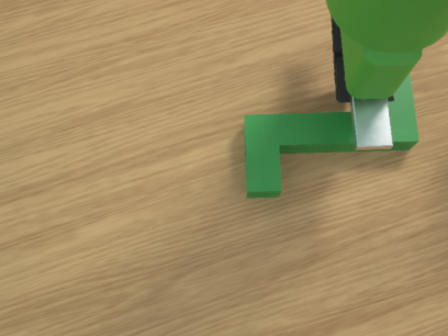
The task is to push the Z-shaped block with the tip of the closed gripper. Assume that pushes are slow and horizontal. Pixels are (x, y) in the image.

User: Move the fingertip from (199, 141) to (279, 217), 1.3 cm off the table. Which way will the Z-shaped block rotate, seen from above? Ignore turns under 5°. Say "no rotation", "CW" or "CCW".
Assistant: CCW
